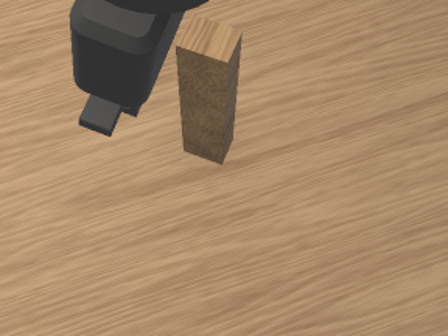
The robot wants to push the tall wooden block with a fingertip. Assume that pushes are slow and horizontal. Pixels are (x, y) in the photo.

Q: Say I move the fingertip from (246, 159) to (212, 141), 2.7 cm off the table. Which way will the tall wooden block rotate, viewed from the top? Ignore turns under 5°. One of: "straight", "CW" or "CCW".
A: CW
